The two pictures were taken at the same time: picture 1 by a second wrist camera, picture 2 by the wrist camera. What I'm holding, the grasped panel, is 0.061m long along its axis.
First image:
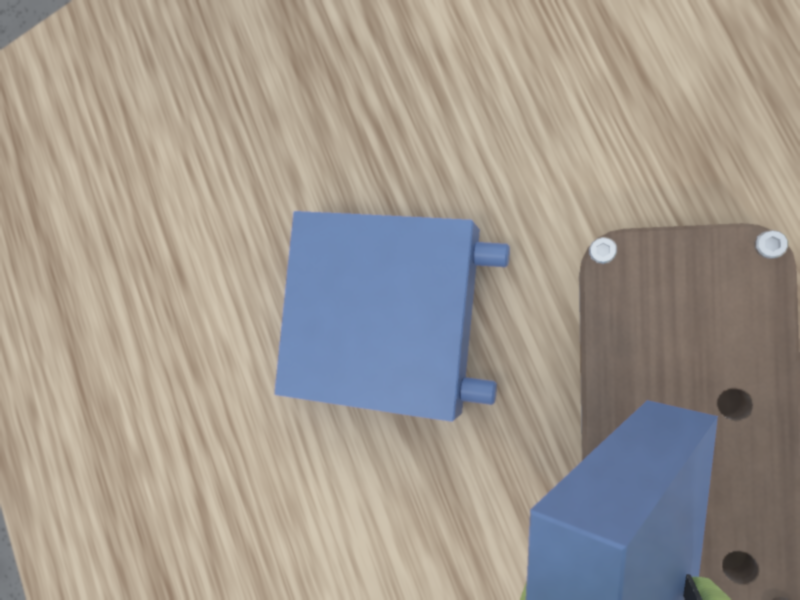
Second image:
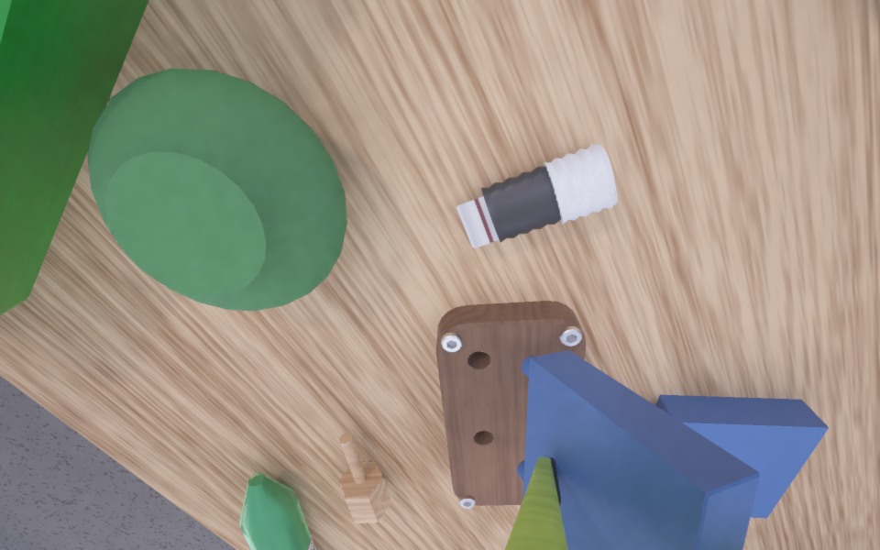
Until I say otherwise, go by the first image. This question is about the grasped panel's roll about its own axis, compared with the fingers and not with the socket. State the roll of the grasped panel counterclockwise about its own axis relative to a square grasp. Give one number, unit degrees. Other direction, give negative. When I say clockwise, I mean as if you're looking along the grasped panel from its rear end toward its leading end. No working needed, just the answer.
+4

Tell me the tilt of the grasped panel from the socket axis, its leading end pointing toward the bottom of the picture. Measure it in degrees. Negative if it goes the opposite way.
-11

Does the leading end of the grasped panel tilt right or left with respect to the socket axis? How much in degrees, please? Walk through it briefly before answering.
Leading end at (681, 508)
30 mm back along its center line: (636, 581)
If it were straight, that would be at (715, 562)
The difference has a component of 77.2 px left
At about 6.4 px/mm, that's 77.2 / 6.4 = 12.1 mm
Its rear end leans asin(12.1 / 30) = 24° that way, so its leading end points right
So: 24° right

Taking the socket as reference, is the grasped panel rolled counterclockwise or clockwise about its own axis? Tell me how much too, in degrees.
7° clockwise

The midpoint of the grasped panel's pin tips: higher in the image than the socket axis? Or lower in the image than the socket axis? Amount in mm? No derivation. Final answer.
3.4 mm lower

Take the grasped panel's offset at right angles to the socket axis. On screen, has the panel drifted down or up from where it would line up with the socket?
Down
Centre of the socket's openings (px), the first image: (737, 485)
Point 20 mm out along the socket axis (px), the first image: (767, 511)
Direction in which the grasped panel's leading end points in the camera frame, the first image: [0.63, -0.15, 0.76]
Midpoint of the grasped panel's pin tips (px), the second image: (526, 417)
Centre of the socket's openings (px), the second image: (481, 402)
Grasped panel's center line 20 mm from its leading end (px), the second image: (566, 458)
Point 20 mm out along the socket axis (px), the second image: (485, 452)
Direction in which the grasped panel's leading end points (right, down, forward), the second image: [-0.35, -0.24, 0.90]
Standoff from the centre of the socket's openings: 10.4 mm
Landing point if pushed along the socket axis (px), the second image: (522, 393)
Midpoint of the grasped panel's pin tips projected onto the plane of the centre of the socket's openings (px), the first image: (672, 495)

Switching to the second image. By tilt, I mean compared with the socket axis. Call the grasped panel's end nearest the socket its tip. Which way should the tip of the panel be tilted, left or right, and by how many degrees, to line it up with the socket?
Right, 25 degrees
